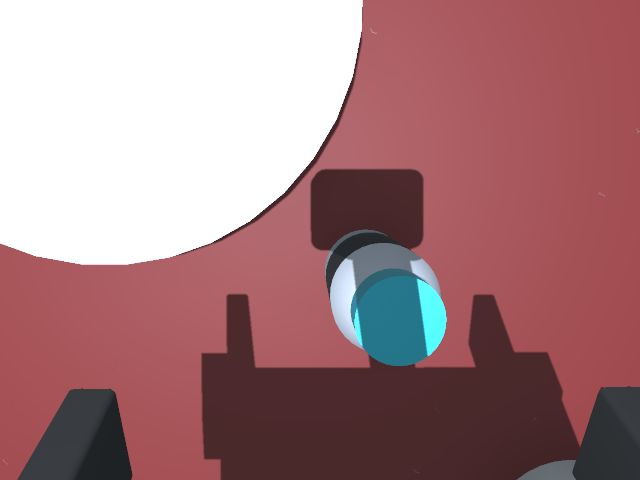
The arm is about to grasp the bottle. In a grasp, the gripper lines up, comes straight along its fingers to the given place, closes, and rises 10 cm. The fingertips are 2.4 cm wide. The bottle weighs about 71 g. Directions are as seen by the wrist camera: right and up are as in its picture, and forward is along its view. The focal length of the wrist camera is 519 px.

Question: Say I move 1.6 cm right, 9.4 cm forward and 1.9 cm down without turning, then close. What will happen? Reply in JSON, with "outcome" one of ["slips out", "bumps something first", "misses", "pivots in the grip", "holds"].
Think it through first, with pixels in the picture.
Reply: Open fingertips: (263, 387) and (499, 386)
Their height above the table: 6.0 cm
Way in: clear.
Between the pads: nothing. They close 0.4 cm to the side of it.
Answer: {"outcome": "misses"}

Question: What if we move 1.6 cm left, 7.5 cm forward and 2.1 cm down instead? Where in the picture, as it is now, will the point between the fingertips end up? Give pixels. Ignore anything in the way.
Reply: (292, 409)

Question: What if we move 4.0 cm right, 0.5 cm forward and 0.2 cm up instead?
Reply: (550, 406)

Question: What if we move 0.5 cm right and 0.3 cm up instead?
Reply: (380, 411)

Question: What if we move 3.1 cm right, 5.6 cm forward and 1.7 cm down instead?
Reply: (445, 415)
